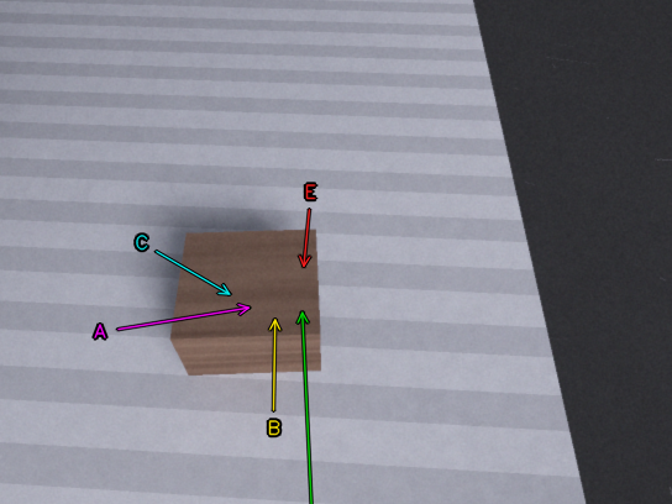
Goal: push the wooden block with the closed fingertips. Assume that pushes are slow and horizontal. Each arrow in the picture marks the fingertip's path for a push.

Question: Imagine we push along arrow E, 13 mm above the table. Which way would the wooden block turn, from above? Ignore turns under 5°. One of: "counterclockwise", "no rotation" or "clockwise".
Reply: clockwise
